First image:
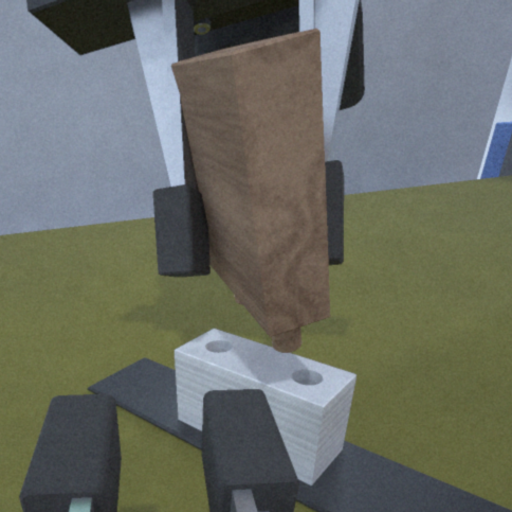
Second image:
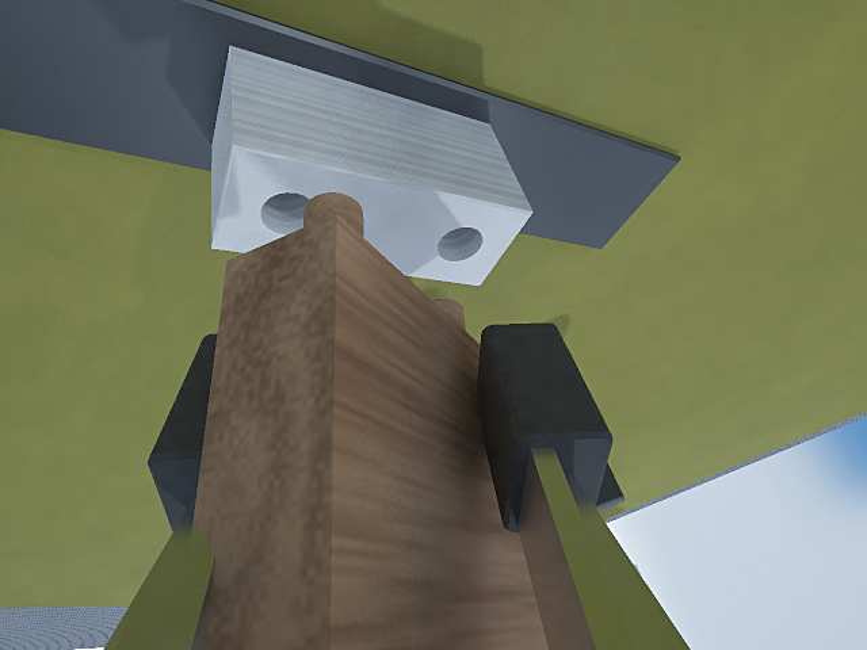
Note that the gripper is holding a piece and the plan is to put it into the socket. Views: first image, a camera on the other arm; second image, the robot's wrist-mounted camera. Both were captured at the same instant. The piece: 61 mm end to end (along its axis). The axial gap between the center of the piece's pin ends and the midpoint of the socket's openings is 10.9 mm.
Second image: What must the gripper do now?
Swing the piece's rear end 10 deg to the right and 7 deg toward the viewer, pivoting on its tip. Roll it 36 deg anticlockwise, as seen from its rear end. Move the piece 0.8 mm to the left and 3.2 mm away from the viewer. Then push it straight in.
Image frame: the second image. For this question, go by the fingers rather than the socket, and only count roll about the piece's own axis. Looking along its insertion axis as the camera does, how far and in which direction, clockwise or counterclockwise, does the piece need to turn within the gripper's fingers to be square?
It needs to turn 31° clockwise in the fingers.
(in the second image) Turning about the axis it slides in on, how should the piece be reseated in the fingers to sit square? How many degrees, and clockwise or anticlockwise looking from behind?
31 degrees clockwise
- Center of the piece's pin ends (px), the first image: (265, 320)
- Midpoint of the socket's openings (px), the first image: (260, 360)
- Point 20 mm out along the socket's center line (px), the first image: (263, 293)
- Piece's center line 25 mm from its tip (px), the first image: (253, 231)
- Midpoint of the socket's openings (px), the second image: (381, 230)
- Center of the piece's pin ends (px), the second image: (395, 265)
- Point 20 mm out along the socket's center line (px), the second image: (405, 329)
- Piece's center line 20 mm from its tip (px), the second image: (401, 394)
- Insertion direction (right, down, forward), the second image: [-0.22, -0.79, 0.58]
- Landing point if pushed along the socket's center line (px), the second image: (382, 215)
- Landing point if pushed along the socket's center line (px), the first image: (263, 355)
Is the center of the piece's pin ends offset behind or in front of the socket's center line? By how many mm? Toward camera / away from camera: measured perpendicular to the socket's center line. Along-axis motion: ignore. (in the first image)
3.2 mm behind
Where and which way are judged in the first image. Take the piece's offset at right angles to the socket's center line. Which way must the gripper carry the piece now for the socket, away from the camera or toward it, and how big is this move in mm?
Toward the camera, 3.2 mm.
